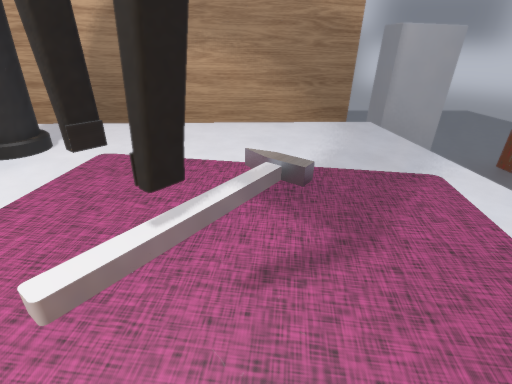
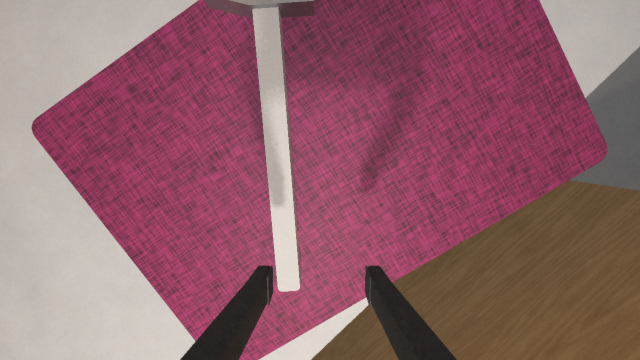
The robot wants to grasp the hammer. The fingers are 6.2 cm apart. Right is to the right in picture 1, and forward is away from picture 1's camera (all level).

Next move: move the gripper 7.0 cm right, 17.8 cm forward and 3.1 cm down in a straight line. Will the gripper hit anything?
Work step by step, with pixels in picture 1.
Path of the gripper's tip: (119, 162) to (256, 132)
Height above the table: 8.8 cm to 5.7 cm
Nothing is in the way.
Answer: No.
